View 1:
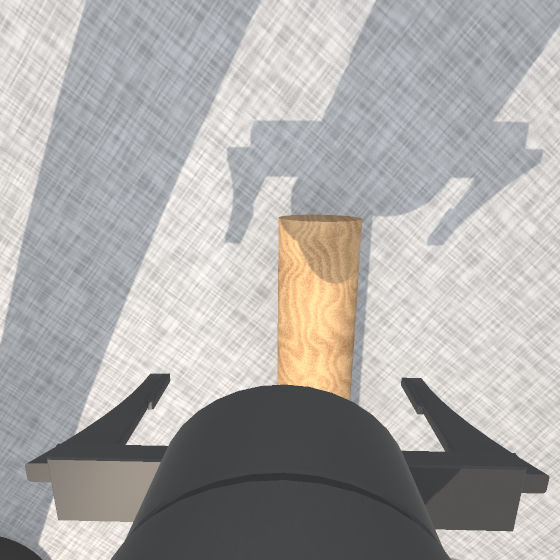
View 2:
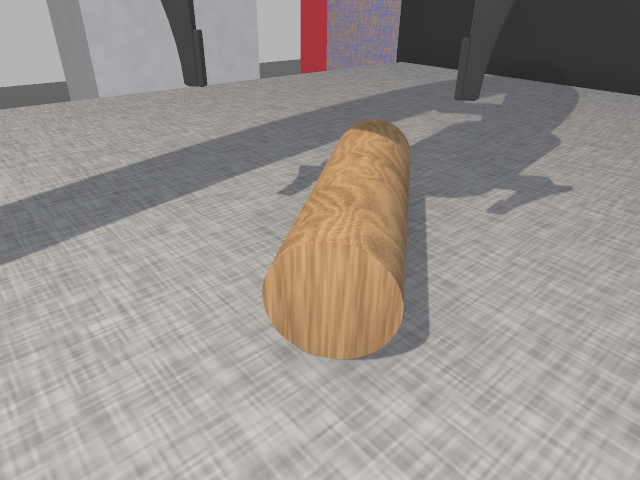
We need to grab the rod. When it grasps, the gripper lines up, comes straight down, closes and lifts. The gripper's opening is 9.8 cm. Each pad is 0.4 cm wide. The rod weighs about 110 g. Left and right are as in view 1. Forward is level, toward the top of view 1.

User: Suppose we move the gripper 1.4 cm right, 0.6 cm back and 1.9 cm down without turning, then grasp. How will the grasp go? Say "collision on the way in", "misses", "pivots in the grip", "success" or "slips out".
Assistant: misses

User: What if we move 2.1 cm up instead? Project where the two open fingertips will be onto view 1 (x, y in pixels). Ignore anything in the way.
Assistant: (152, 405) and (418, 410)

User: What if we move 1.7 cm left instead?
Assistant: (129, 376) and (359, 380)

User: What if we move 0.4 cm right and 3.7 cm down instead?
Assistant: (199, 341) and (387, 344)

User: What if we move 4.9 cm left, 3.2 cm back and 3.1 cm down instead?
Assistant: (103, 400) and (285, 403)

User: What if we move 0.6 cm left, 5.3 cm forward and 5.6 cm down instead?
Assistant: (184, 235) and (365, 237)

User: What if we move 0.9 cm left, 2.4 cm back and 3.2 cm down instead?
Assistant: (175, 387) and (361, 390)

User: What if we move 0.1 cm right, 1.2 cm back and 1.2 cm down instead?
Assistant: (181, 387) and (392, 390)
